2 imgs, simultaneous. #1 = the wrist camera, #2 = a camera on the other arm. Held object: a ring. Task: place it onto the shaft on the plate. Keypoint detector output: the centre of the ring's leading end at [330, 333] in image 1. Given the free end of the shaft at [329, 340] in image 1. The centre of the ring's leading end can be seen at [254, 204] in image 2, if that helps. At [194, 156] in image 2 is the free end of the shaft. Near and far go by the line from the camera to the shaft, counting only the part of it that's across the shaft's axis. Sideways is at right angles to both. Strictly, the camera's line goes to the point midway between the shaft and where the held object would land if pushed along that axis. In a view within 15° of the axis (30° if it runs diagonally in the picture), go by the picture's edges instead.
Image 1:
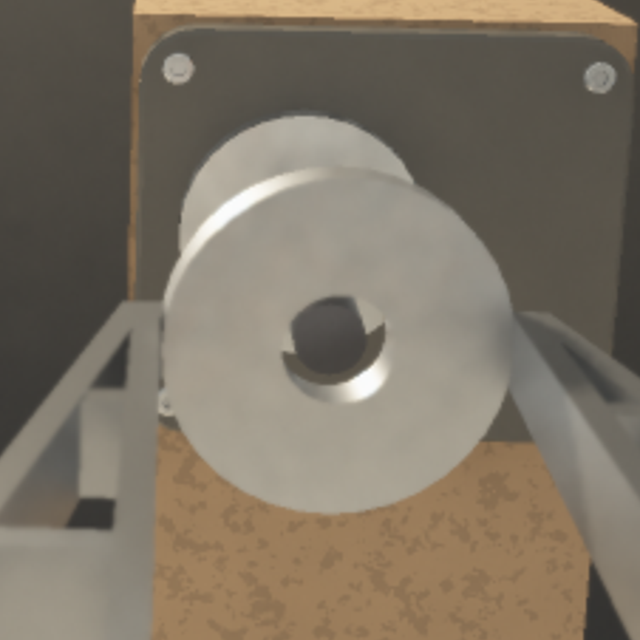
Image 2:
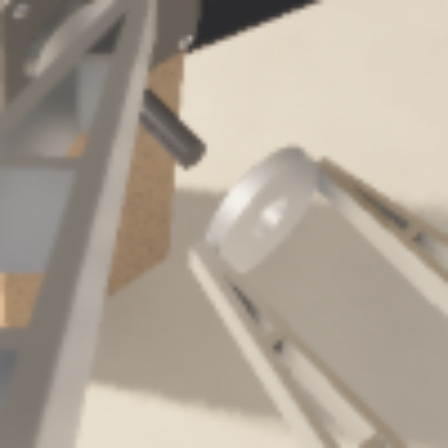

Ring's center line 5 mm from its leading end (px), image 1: [338, 349]
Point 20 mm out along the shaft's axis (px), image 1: [346, 401]
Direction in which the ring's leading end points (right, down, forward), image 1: [-0.02, -0.24, 0.97]
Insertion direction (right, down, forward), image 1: [0.04, -0.24, 0.97]
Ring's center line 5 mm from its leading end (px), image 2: [270, 218]
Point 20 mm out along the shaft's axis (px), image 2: [246, 209]
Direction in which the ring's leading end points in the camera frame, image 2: [-0.69, -0.51, 0.52]
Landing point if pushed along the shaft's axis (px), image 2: [188, 138]
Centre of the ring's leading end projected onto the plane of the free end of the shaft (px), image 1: [312, 264]
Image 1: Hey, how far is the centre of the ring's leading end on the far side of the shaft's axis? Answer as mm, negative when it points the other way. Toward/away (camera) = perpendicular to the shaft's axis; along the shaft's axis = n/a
-9
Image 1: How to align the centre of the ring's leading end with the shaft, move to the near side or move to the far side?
Far side
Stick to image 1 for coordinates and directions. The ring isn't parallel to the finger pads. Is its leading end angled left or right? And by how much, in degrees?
4° left
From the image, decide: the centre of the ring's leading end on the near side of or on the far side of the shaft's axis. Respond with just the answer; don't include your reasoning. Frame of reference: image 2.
Near side
